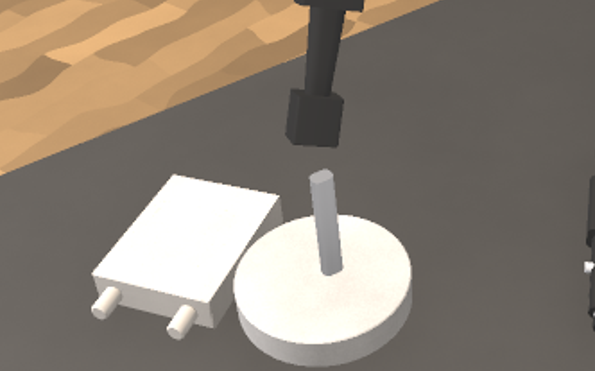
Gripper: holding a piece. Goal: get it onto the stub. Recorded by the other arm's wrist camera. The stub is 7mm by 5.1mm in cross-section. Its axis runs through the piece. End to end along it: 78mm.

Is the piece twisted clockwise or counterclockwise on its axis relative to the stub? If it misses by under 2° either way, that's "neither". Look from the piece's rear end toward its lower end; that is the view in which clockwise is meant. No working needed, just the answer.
clockwise
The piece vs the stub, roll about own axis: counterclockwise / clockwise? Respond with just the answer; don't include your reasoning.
clockwise
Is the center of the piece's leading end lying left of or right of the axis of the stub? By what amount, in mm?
left, 1.7 mm
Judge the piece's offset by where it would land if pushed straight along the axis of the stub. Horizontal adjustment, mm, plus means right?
1.7 mm
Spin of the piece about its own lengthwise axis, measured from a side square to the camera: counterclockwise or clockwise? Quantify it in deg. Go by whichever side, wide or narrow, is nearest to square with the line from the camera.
counterclockwise, 13.9°
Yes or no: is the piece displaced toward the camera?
Yes
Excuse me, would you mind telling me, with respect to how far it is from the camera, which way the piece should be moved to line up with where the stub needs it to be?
Farther from the camera
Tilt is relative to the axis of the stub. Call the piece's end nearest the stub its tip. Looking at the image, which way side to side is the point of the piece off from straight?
Left
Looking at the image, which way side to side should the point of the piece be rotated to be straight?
Right
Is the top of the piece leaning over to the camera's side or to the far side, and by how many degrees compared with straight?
To the far side, 23.4 degrees.
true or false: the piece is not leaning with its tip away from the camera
true
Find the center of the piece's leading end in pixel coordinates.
(311, 141)
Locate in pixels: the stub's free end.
(321, 176)
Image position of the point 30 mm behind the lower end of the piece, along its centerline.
(324, 37)
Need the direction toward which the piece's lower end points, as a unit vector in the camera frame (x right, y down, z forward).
[-0.13, 0.98, 0.15]
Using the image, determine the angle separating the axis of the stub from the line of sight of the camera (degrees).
51.2°
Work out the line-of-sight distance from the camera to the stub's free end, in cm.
28.1 cm
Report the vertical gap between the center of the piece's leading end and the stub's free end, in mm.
17.1 mm
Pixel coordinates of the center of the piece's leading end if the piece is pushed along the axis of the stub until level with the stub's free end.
(316, 187)
